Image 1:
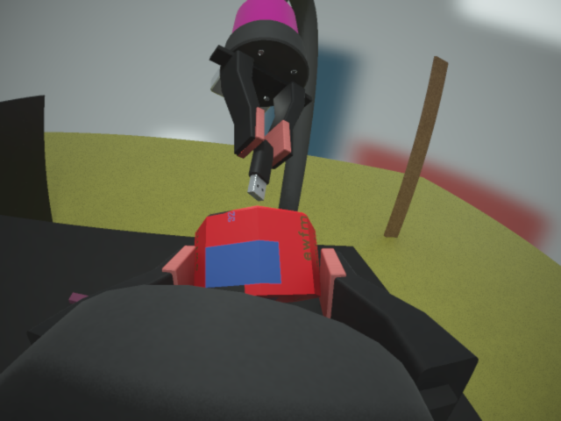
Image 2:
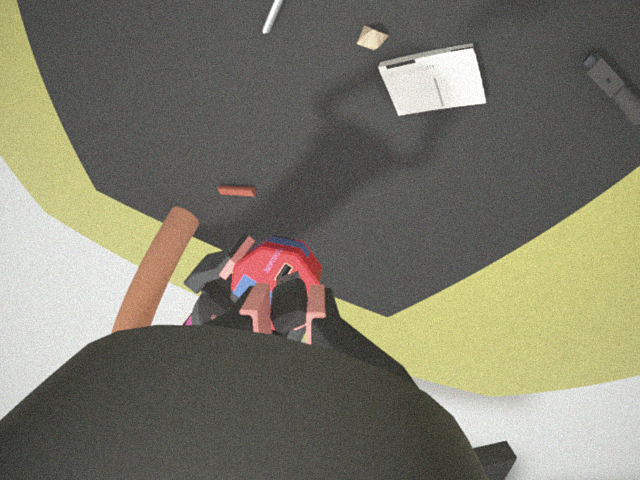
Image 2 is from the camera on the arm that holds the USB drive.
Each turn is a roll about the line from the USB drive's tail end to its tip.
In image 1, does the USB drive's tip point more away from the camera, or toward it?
toward

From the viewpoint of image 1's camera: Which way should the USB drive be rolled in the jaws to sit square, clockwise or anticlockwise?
anticlockwise

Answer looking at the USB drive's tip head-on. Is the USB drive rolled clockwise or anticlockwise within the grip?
clockwise

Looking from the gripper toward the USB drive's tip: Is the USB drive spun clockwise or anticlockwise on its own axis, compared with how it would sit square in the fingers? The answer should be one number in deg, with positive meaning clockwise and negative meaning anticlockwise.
-22.7
